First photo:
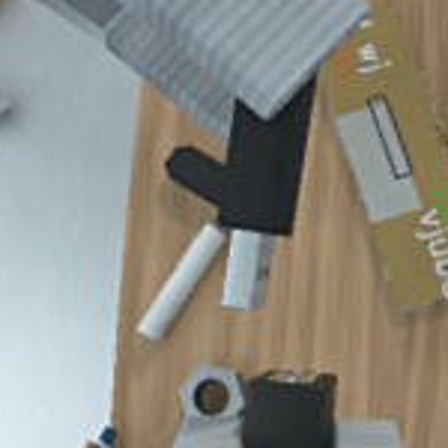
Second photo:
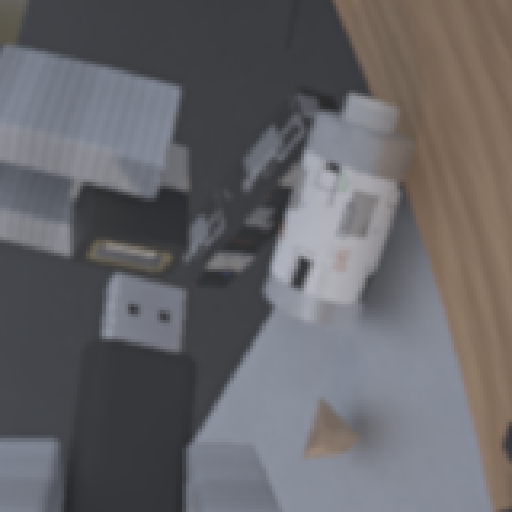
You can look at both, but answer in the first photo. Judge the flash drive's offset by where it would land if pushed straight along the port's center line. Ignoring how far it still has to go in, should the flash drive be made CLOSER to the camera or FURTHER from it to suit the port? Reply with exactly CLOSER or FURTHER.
CLOSER
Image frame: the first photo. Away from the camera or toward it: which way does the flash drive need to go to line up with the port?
toward
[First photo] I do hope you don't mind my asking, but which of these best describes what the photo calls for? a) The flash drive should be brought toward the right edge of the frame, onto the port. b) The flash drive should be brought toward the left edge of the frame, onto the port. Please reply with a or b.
a
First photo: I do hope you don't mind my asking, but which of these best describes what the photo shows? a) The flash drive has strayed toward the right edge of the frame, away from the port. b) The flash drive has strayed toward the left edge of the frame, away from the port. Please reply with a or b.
b
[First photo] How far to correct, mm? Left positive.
-8.5 mm
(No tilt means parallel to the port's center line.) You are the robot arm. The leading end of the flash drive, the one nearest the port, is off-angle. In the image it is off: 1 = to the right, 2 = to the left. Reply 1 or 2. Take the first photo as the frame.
2
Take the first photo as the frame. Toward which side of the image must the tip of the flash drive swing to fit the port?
Right
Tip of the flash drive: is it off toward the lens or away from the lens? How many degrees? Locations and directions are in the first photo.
Away from the lens, 4°
